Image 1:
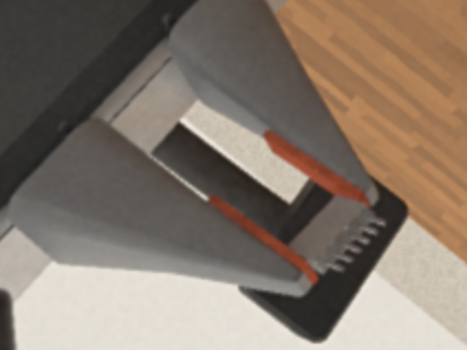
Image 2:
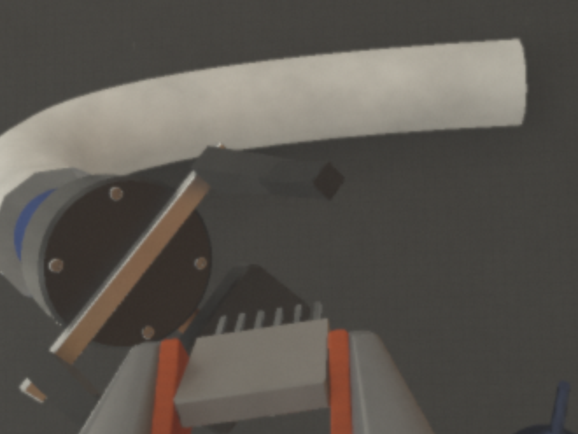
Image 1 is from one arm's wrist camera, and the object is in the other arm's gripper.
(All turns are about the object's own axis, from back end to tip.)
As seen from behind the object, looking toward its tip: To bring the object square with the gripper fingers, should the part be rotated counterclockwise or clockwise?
clockwise
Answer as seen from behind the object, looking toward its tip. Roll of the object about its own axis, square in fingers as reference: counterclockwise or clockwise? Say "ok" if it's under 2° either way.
counterclockwise
